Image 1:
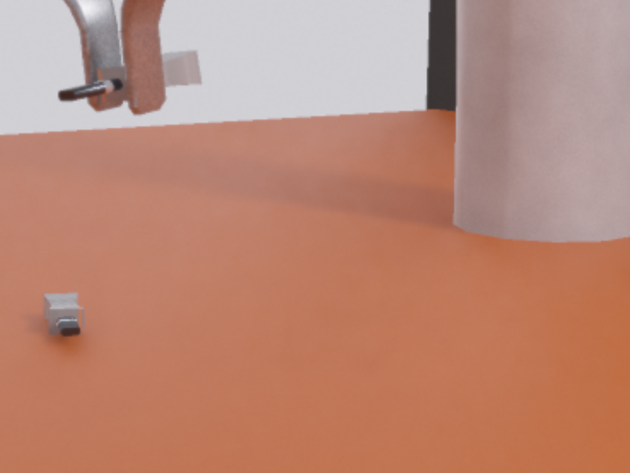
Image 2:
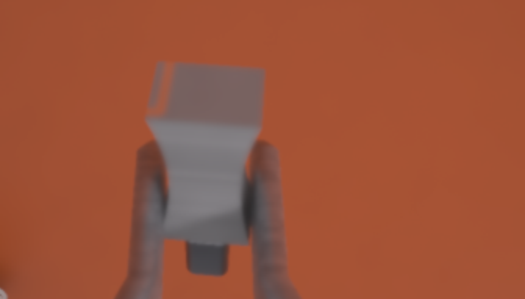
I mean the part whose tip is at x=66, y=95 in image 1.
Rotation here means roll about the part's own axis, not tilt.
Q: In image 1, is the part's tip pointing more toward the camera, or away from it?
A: toward
